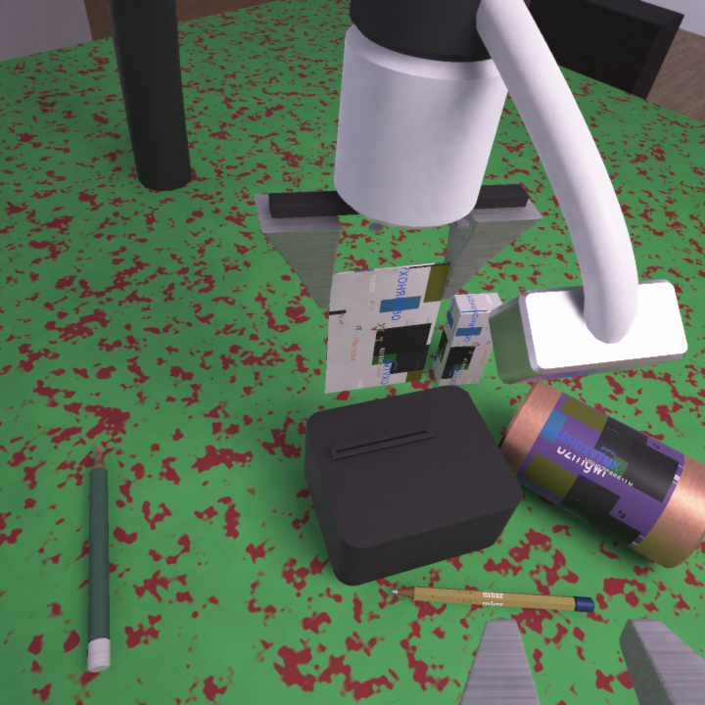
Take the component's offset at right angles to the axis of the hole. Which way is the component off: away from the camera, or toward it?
away
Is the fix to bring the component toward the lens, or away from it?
Toward the lens, 13 mm.
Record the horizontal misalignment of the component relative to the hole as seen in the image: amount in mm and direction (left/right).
11 mm left
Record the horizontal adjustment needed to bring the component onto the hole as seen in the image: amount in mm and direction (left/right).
11 mm right
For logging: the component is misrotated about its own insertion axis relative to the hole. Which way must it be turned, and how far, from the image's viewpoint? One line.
counterclockwise 5 degrees
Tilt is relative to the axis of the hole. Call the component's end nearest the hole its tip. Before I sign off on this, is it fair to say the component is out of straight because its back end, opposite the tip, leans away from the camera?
No
